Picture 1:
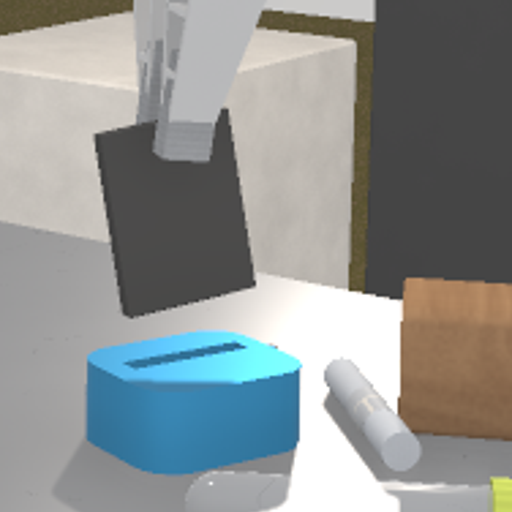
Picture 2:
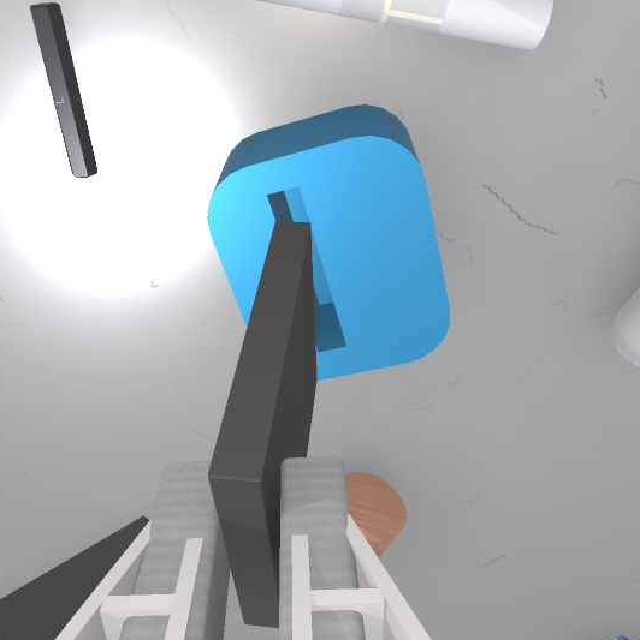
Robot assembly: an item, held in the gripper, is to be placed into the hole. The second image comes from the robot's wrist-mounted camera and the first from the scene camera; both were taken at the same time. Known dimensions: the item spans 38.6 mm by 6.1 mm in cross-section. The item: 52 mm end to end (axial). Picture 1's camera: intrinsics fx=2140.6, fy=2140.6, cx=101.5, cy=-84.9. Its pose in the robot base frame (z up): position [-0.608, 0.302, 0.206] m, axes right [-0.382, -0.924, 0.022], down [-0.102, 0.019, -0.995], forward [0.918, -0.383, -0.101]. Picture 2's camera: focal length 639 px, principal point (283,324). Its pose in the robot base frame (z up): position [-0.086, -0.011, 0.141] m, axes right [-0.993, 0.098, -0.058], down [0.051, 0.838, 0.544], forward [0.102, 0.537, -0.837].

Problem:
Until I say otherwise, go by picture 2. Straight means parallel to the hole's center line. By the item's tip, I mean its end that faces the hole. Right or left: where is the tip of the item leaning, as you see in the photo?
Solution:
right
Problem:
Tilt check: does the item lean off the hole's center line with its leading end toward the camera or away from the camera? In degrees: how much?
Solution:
9.6 degrees toward
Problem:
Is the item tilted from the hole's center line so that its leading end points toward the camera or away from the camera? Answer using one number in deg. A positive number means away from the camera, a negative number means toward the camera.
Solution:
-9.6
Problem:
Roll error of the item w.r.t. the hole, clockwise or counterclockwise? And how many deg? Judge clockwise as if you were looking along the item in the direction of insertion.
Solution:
13.9 degrees clockwise
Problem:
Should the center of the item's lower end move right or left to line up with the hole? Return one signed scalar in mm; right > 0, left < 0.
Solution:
2
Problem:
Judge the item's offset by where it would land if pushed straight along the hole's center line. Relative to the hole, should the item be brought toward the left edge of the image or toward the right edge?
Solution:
It should be brought toward the right edge.
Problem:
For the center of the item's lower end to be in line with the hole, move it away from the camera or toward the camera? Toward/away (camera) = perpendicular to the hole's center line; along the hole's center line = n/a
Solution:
Away
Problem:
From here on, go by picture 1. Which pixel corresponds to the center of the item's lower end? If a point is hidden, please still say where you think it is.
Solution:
(189,300)
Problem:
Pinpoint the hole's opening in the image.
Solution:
(186,355)
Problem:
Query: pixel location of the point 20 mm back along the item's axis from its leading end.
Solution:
(178,231)
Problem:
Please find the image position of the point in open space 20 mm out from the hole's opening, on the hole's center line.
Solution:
(187,285)
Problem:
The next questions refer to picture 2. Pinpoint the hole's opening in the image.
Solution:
(309,275)
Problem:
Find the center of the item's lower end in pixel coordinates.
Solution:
(298,307)
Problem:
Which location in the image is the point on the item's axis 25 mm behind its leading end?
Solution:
(279,408)
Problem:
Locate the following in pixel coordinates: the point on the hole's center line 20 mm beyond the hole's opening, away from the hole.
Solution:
(306,327)
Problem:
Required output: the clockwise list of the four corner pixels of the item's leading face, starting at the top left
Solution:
(275,220), (310,221), (317,378), (288,376)
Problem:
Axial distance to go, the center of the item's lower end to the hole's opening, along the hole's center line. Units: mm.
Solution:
15 mm
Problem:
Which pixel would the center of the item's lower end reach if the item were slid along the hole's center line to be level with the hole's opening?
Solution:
(301,270)
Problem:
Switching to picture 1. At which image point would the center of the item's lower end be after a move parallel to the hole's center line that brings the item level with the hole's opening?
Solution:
(188,352)
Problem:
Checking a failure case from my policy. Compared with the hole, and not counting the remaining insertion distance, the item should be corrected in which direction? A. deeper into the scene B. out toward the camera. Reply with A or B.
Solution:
B
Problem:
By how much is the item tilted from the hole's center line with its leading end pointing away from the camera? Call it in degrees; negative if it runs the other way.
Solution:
-1.2
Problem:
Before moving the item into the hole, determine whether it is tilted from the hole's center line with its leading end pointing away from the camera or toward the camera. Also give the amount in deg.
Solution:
1.2 degrees toward
